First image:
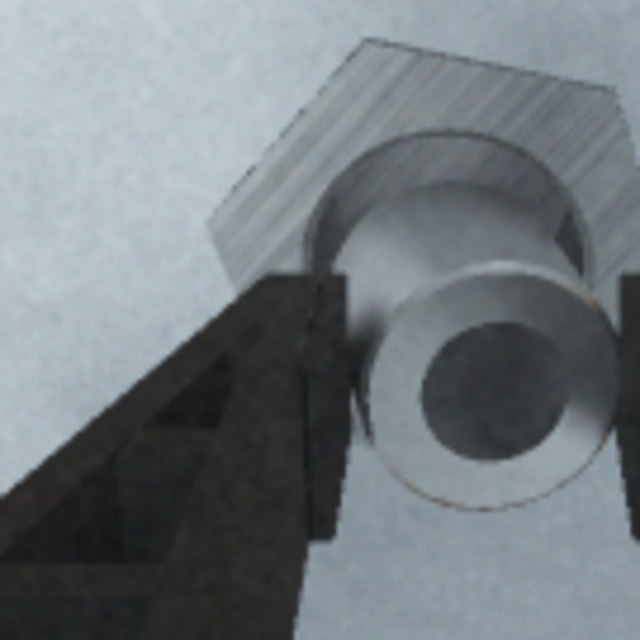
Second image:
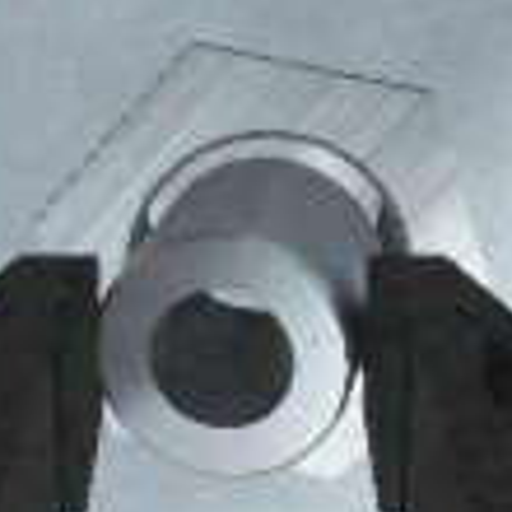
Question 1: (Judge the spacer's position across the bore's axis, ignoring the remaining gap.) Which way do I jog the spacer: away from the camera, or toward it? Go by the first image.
toward

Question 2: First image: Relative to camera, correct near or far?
Near

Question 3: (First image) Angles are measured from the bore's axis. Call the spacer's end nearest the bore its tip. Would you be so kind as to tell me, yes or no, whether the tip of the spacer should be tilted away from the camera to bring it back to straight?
No

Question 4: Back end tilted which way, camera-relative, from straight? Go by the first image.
Toward the camera.

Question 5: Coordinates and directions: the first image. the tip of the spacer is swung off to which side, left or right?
left

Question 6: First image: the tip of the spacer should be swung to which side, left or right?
right

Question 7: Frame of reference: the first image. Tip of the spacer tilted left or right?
Left
